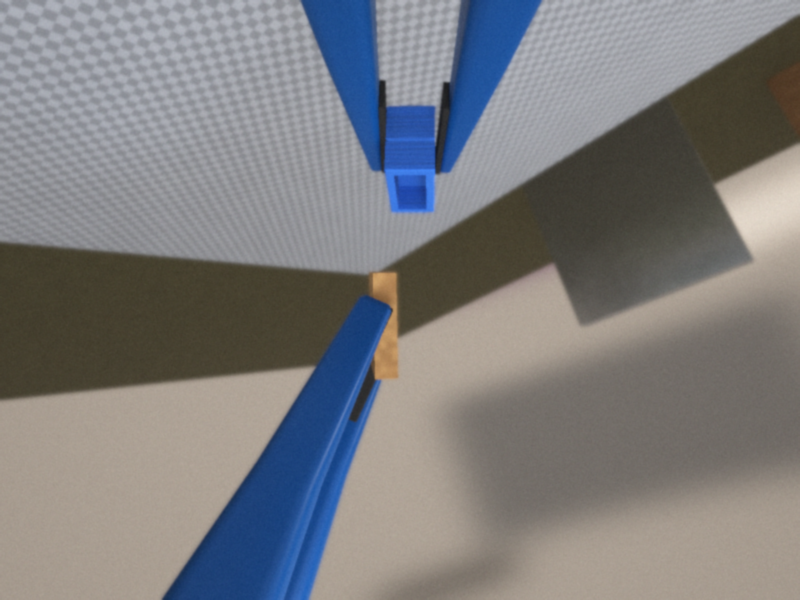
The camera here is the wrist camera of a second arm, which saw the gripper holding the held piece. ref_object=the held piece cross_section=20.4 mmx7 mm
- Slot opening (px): x=411, y=193
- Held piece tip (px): x=381, y=271
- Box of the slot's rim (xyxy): [393, 175, 426, 209]
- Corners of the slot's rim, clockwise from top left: x=393, y=175, x=426, y=175, x=426, y=209, x=398, y=209
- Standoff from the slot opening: 27.3 mm
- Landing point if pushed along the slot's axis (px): x=384, y=194
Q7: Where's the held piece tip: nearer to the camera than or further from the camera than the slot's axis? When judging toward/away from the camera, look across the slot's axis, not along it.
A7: Further
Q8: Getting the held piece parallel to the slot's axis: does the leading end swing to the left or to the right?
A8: Right
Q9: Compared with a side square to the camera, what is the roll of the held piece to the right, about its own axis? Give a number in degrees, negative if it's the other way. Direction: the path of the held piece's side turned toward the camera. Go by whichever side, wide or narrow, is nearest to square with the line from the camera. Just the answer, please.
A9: 5
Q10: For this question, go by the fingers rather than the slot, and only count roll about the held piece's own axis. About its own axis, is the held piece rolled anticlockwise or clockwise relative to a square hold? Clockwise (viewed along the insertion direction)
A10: Clockwise
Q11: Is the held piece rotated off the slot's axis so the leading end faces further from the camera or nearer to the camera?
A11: Nearer
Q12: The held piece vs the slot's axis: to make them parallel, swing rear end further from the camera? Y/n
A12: No
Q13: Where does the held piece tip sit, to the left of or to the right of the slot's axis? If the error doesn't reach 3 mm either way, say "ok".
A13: Left
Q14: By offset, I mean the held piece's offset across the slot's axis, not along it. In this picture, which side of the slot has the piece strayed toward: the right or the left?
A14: It has strayed toward the left.
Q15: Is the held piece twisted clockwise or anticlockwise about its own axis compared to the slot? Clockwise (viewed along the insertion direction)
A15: Clockwise
